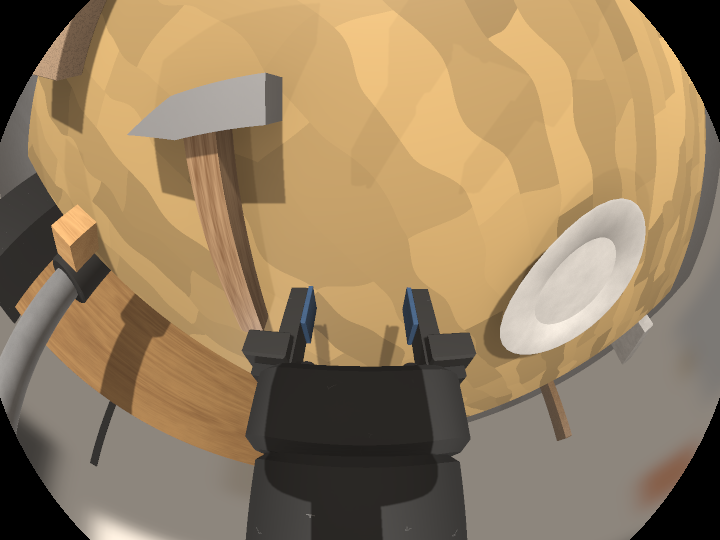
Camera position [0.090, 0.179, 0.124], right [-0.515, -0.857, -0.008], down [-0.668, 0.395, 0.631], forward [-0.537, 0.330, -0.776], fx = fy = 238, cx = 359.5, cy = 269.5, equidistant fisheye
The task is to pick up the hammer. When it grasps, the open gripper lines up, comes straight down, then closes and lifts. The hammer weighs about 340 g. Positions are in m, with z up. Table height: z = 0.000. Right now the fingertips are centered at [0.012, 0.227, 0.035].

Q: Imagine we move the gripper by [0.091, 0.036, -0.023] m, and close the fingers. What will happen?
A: It's held firmly, and lifts cleanly.
